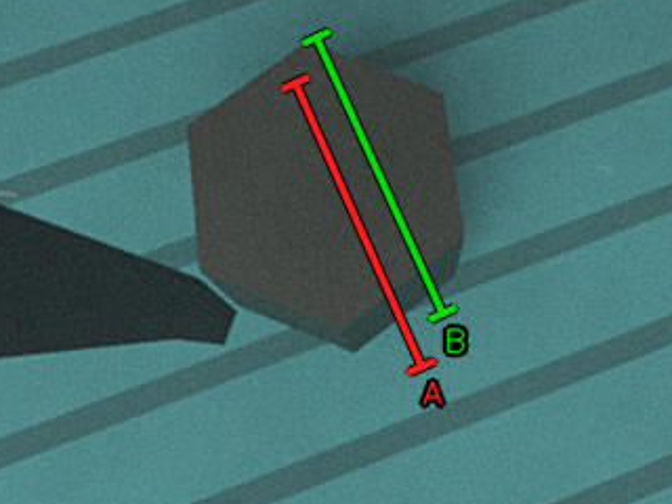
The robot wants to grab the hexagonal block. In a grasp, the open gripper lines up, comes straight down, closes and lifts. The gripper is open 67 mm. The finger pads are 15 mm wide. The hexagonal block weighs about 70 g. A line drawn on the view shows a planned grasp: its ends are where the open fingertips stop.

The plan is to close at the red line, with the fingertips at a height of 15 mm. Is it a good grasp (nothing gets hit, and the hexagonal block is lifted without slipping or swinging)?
Yes
